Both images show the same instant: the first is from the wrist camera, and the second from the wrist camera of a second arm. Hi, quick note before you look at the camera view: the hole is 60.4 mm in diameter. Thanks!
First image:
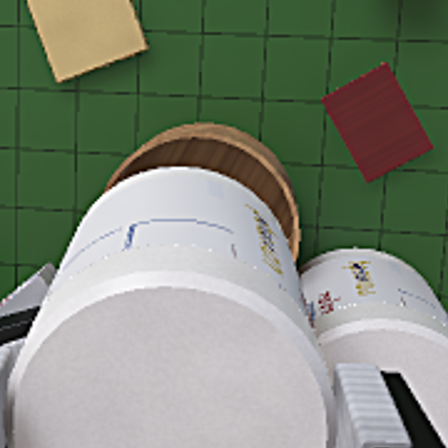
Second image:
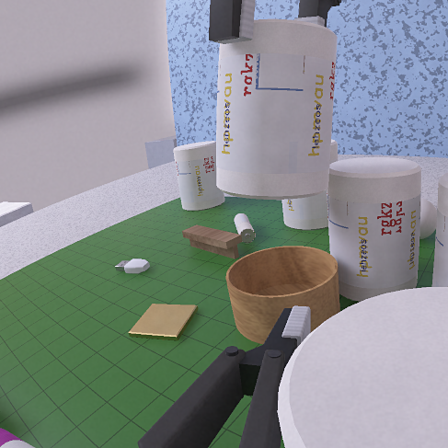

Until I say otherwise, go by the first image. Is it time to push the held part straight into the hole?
Not yet. Tilt the held part's rear end 4.8° to the left and 4.7° toward the top of the picture, pivoting on its leading end. Then push it straight in.
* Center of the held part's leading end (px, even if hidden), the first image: x=179, y=273
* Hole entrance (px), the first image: x=196, y=234
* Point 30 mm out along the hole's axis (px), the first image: x=186, y=257
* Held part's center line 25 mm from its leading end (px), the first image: x=177, y=310
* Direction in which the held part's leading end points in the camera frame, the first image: [0.06, -0.26, 0.96]
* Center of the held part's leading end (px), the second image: x=272, y=187
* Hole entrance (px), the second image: x=281, y=268
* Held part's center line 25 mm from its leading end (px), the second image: x=273, y=139
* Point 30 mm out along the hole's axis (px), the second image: x=275, y=217
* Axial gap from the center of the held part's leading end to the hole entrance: 46.4 mm
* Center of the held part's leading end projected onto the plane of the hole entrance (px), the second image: x=281, y=268
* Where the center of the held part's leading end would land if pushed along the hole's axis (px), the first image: x=196, y=234
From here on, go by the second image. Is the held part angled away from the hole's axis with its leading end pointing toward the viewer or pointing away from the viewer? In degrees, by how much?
1.4° toward
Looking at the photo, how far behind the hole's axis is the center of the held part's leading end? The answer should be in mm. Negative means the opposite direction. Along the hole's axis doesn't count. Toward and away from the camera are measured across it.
0.0
